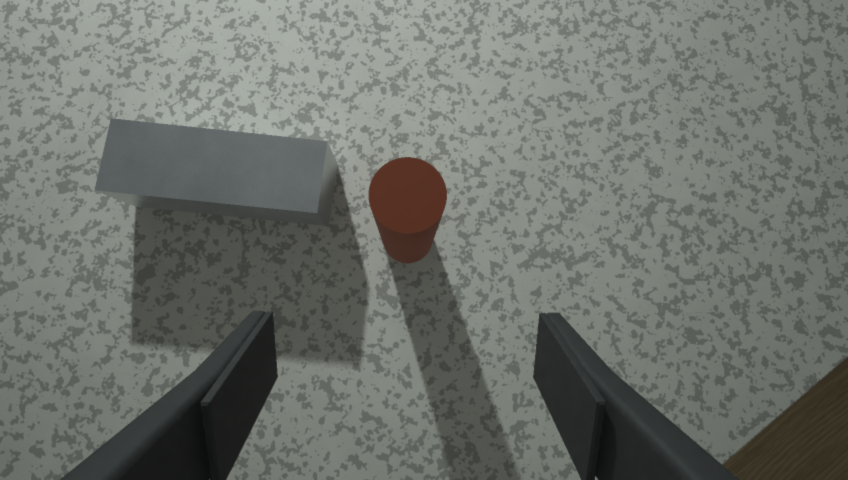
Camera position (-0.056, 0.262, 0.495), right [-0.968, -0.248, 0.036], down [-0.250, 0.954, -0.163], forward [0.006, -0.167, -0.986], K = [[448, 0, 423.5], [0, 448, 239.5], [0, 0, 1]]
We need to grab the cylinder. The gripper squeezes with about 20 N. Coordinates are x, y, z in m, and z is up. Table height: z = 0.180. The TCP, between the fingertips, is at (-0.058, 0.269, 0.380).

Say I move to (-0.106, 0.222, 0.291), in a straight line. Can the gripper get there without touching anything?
Yes

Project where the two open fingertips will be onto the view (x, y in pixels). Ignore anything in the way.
(463, 256) and (602, 257)

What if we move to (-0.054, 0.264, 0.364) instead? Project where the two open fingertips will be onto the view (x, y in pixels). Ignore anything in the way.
(283, 321) and (508, 322)

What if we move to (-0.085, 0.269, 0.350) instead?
(386, 359) and (589, 360)

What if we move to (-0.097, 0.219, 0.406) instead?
(489, 163) and (790, 168)
